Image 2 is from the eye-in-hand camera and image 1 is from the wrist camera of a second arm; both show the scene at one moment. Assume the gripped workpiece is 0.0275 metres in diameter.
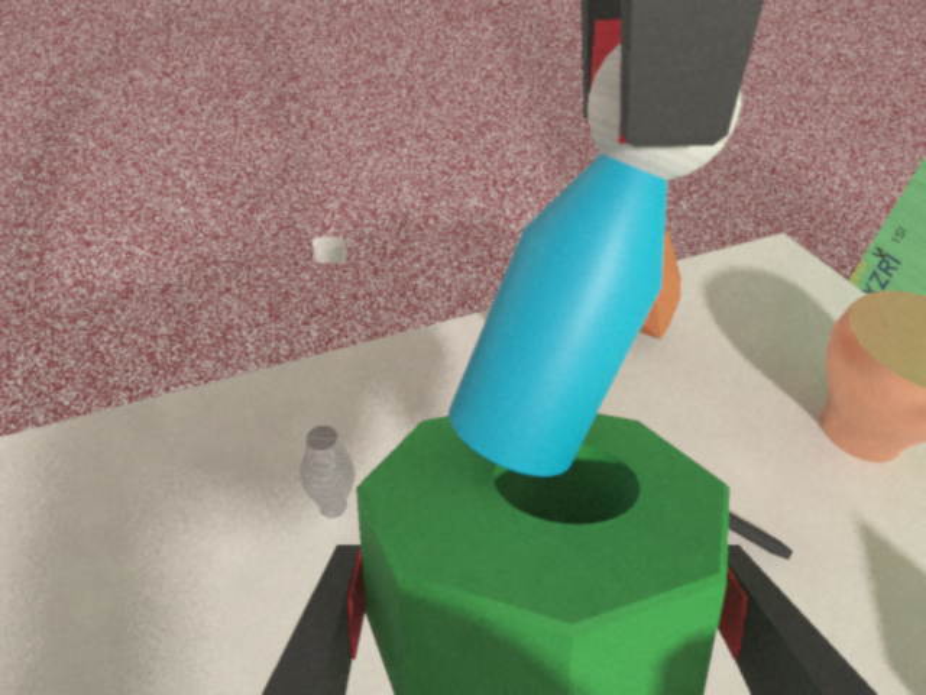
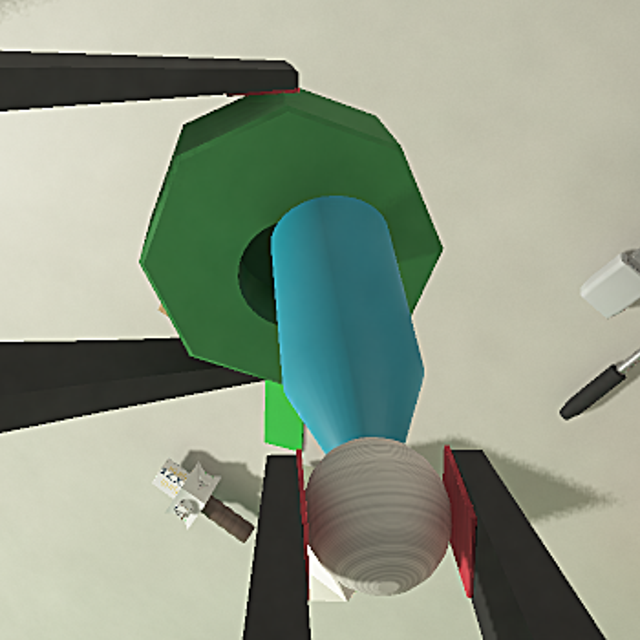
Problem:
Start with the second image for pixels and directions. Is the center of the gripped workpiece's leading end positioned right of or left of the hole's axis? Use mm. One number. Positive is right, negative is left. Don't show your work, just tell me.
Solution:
9.6
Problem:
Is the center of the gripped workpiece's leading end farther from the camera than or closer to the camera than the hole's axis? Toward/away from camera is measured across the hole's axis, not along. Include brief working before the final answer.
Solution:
The second image: leading end at [329, 240], hole at [297, 274]
The first image: leading end at [509, 435], hole at [565, 478]
Let g be the gap along the axis, d the offset away from the second image's camera, and s the offset to the right in the second image
s ≈ 9.6 mm
In the second image it looks -6.4 mm out along the axis: 0.41 g + 0.91 d - 0.05 s = -6.4
In the first image it looks 7.6 mm out along the axis: 0.84 g + 0.22 d + 0.5 s = 7.6
Solving: g = 5.7 mm, d = -9.1 mm
Final answer: closer
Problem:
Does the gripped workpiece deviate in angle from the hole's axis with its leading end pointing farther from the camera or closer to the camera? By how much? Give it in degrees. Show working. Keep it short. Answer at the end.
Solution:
If it were straight, the gripped workpiece would be seen about 23° from end-on
It's seen about 43° from end-on
Its rear end leans 43 - 23 = 20° farther from the camera, so its leading end points closer to the camera
Final answer: 20 degrees closer
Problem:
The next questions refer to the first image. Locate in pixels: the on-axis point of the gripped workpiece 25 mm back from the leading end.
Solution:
[558, 329]
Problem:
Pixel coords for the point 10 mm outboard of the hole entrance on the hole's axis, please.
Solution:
[568, 435]
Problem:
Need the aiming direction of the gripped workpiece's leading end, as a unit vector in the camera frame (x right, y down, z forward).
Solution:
[-0.35, 0.87, 0.36]
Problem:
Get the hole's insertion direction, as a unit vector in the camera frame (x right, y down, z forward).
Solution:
[0.00, 0.93, 0.38]
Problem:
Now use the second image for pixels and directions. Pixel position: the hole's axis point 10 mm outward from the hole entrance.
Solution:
[300, 292]
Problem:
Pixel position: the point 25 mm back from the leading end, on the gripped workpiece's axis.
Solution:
[343, 320]
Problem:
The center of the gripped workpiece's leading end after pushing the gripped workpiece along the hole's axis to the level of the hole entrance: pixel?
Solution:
[326, 231]
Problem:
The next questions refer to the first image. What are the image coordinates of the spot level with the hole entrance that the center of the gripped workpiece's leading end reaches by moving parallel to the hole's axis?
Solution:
[508, 458]
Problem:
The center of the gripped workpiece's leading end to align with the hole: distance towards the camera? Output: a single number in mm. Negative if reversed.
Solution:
5.8
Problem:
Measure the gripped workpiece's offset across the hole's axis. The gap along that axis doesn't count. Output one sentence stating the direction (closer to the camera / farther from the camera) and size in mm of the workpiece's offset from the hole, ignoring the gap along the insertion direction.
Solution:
The workpiece is 5.8 mm farther from the camera.
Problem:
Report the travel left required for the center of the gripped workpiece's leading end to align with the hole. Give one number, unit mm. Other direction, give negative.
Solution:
-11.8
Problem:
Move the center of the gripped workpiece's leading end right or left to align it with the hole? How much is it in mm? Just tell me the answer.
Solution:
11.8 mm right
